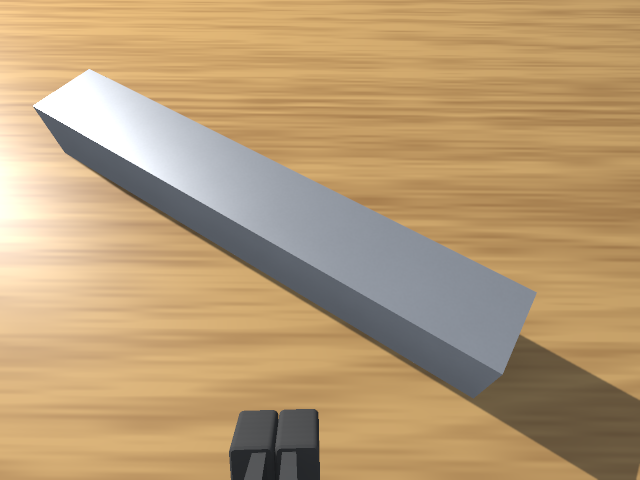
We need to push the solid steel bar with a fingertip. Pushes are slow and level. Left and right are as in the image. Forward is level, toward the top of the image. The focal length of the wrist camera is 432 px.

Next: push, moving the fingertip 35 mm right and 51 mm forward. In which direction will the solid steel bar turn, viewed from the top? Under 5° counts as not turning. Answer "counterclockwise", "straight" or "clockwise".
counterclockwise

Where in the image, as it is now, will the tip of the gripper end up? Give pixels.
(395, 270)
